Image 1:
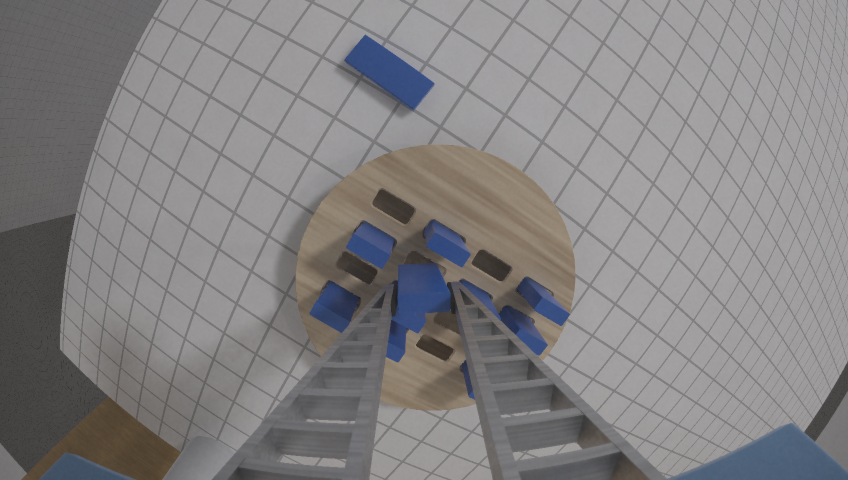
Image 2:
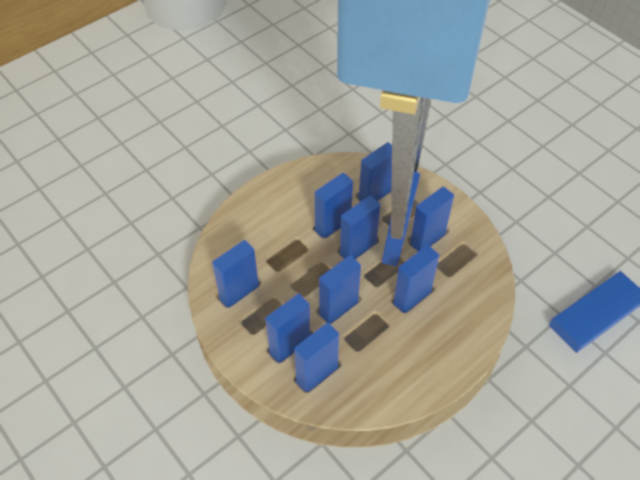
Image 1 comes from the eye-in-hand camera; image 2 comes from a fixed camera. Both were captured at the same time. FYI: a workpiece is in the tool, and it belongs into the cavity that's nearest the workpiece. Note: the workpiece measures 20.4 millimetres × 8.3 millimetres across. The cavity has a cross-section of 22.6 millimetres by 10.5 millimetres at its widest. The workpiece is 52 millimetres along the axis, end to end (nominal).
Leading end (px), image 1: (418, 271)
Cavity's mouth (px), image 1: (424, 267)
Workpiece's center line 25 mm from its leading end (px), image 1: (420, 284)
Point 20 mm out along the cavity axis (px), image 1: (425, 278)
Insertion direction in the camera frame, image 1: [-0.03, -0.21, 0.98]
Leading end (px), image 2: (393, 248)
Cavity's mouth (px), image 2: (385, 268)
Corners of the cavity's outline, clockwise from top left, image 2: (362, 274), (393, 250), (407, 263), (376, 287)
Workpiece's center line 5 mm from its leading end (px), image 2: (394, 243)
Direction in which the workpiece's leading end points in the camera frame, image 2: [-0.04, 0.54, 0.84]
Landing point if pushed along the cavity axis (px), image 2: (391, 264)
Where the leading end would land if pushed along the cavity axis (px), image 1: (417, 263)

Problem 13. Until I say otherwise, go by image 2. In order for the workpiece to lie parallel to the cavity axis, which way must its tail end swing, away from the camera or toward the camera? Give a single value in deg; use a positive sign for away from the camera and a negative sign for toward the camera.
3

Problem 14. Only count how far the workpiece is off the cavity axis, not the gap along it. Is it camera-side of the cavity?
No.

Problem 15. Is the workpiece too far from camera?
Yes

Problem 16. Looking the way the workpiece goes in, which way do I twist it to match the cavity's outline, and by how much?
Clockwise, 34°

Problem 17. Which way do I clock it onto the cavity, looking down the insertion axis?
Clockwise

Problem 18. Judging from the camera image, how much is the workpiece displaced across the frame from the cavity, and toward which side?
2.8 mm toward the right

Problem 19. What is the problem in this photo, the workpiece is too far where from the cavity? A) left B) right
B

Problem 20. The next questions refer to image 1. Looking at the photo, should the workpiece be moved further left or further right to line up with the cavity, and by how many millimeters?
Further right, 3.7 mm

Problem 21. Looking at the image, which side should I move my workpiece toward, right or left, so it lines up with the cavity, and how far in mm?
Right, 3.7 mm

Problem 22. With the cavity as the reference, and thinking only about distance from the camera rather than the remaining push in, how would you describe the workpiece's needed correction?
Further from the camera

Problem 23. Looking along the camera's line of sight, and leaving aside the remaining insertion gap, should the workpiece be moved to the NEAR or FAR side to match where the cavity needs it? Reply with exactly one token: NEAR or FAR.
FAR
